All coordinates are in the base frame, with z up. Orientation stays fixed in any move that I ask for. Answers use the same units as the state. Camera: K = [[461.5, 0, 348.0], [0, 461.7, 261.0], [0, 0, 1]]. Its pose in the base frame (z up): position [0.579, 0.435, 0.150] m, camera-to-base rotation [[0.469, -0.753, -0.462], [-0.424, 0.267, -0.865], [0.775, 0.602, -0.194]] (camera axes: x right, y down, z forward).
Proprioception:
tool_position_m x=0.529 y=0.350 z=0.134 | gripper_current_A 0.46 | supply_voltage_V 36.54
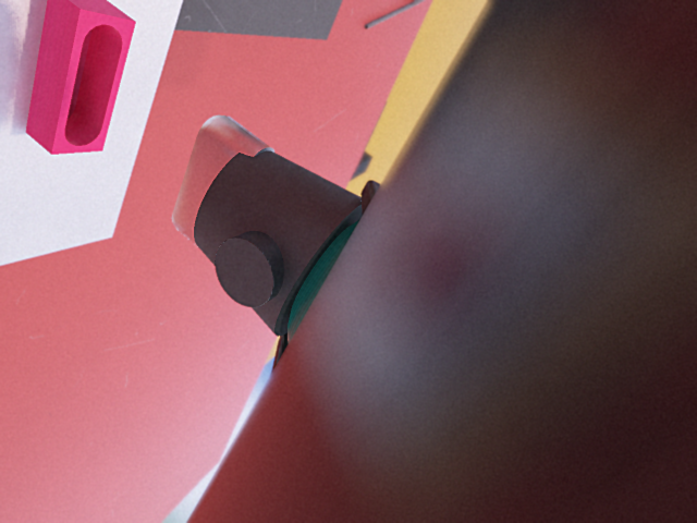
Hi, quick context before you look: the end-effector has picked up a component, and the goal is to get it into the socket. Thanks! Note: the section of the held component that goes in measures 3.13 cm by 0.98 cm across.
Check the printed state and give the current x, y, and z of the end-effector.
x=0.529 y=0.350 z=0.134
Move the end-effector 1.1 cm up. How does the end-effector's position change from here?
x=0.000 y=0.000 z=0.011
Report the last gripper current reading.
0.46 A
